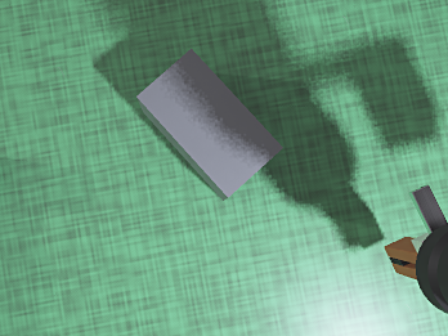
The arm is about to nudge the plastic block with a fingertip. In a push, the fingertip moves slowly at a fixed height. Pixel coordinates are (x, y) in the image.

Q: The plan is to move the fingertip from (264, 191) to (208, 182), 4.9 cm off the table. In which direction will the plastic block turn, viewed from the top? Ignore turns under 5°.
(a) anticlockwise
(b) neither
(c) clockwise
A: c
